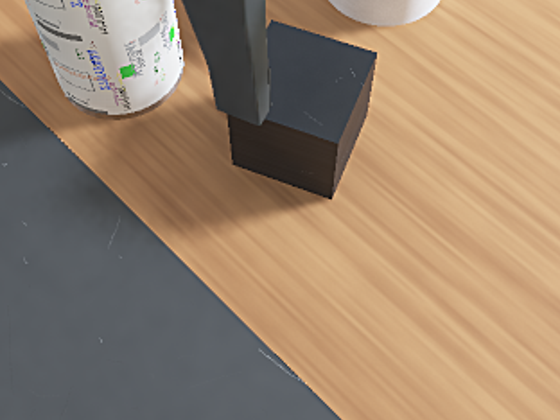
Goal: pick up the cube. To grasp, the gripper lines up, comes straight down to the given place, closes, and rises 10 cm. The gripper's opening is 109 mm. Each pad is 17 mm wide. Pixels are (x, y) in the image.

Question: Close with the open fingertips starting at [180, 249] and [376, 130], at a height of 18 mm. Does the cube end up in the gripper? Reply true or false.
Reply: false
